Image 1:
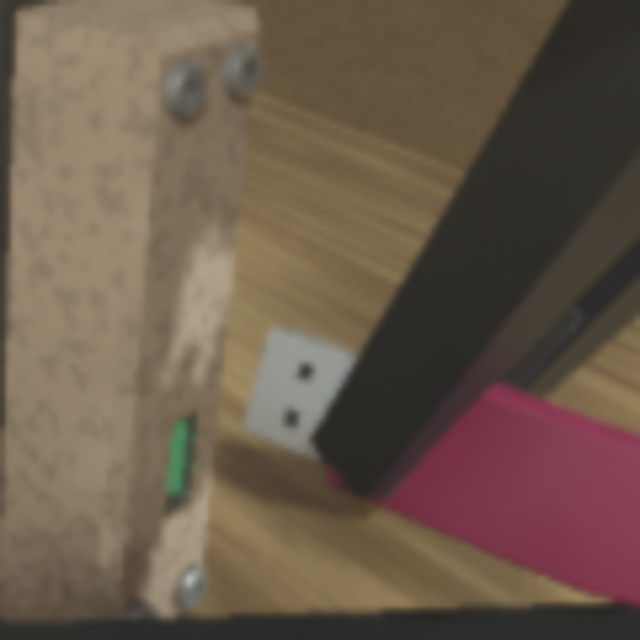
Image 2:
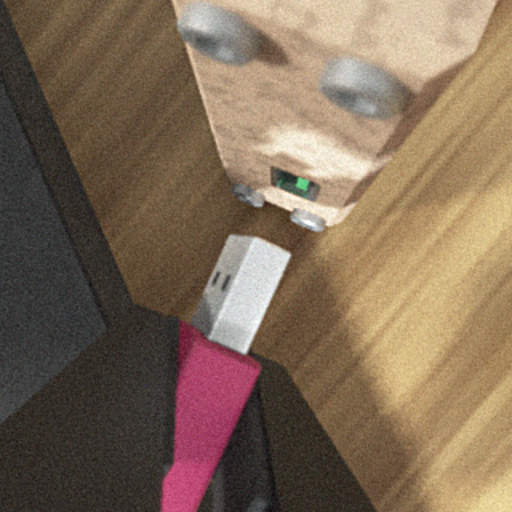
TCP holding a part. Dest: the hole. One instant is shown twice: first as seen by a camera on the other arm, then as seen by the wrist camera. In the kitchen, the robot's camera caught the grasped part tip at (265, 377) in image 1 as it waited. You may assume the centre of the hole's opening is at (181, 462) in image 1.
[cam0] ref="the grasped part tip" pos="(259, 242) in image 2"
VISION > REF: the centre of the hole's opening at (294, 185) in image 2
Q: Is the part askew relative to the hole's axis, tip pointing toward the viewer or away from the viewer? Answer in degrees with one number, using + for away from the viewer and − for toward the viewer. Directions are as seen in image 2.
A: -0.6
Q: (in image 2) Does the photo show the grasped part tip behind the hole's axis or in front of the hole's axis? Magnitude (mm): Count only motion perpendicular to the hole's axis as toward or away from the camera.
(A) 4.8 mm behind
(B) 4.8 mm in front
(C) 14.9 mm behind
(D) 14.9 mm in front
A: D
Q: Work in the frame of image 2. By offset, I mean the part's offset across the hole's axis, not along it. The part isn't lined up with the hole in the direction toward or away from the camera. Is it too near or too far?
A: Too near
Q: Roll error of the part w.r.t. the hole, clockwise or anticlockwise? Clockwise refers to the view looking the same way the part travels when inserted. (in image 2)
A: Clockwise
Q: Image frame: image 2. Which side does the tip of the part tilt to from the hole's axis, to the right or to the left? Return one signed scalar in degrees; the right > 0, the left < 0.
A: +1.2
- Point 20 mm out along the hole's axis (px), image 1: (326, 523)
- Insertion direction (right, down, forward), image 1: [-0.76, -0.33, 0.56]
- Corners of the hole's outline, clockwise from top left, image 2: (276, 167), (315, 183), (309, 199), (275, 186)
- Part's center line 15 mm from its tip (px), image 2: (204, 363)
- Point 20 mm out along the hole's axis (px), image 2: (235, 322)
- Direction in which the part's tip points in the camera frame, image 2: [0.41, -0.91, -0.03]
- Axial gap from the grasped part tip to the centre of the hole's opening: 10.2 mm
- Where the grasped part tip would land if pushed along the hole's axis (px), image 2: (294, 159)
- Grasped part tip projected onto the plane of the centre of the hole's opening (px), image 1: (189, 350)
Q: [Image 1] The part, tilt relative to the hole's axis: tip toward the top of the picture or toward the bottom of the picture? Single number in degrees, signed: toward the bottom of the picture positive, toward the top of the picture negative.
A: -1.0
